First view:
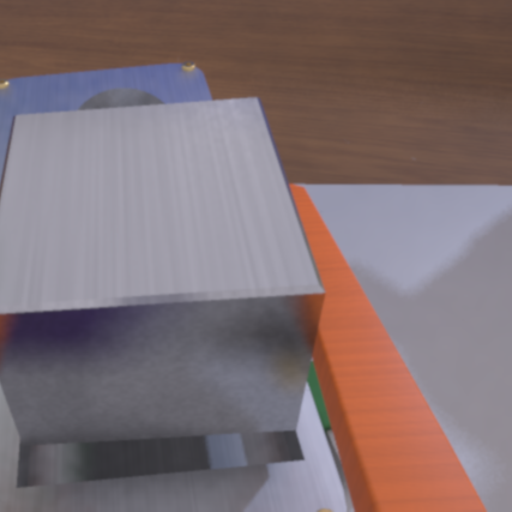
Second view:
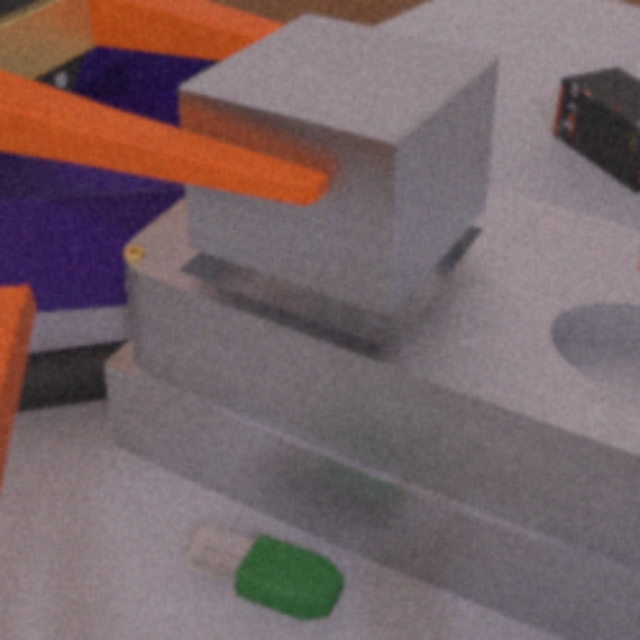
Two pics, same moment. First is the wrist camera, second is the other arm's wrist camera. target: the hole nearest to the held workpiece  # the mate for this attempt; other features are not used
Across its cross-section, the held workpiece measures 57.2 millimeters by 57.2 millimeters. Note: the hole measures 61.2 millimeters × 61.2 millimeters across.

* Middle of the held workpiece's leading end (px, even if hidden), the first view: (151, 328)
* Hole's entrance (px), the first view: (147, 354)
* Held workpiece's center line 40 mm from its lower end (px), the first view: (142, 208)
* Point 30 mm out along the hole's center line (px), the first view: (141, 270)
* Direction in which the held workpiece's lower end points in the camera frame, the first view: [0.07, 0.75, 0.66]
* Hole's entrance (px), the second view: (336, 249)
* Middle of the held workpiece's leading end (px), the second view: (342, 230)
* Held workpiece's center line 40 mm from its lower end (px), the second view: (344, 90)
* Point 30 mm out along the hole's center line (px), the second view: (342, 150)
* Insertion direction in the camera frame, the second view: [-0.03, 0.82, 0.57]
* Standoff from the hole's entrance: 7.4 mm
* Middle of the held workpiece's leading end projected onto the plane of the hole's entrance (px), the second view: (341, 254)
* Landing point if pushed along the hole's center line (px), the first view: (152, 347)

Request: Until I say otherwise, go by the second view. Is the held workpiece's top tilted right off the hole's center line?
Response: No

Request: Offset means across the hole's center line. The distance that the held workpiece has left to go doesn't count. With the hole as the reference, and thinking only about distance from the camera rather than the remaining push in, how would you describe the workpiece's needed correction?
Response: Further from the camera

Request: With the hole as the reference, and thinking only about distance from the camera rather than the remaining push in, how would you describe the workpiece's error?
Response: Closer to the camera than the target

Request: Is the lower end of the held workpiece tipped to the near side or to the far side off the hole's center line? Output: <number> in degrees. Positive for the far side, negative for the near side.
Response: -1

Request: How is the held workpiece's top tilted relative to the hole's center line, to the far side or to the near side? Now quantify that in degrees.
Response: Far side, 1°

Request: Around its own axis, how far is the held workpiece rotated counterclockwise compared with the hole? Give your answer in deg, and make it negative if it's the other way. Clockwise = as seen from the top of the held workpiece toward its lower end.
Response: -2

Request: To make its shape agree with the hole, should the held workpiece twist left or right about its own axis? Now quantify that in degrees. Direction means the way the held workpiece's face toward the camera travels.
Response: Right, 2°

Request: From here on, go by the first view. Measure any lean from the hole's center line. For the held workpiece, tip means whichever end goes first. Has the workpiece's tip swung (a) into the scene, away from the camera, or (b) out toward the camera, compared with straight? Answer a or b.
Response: a
